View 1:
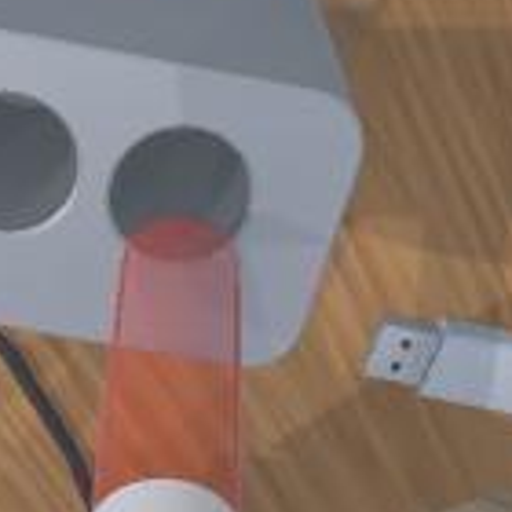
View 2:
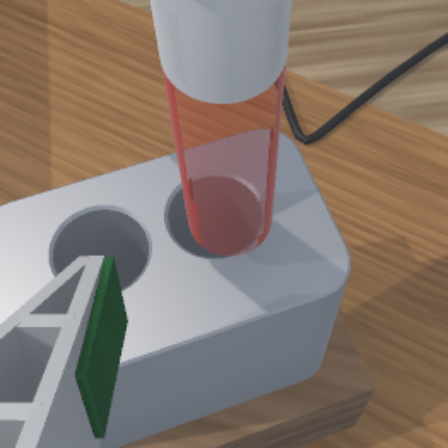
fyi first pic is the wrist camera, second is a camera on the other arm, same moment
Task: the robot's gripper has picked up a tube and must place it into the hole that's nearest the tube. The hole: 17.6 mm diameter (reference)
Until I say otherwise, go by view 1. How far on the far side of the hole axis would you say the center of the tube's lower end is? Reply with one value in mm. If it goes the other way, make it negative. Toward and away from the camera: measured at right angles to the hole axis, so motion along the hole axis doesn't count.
6
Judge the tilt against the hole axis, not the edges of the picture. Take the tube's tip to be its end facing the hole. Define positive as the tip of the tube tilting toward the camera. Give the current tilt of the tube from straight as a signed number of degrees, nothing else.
4
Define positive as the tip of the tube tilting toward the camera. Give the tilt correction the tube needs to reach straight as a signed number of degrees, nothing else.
-4
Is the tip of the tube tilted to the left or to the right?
The tip is tilted to the right.
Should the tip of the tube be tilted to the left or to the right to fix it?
The tip should be tilted to the left.
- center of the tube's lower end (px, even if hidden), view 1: [180, 266]
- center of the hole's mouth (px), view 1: [180, 199]
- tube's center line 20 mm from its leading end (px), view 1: [174, 359]
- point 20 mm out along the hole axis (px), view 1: [185, 274]
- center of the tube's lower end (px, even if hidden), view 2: [230, 219]
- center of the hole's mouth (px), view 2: [214, 213]
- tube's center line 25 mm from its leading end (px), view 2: [227, 151]
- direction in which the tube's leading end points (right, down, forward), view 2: [0.02, 0.42, 0.91]
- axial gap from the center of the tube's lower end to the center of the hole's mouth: 7 mm
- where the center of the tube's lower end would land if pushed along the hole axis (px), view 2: [230, 236]
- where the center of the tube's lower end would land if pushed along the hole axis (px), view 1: [178, 241]
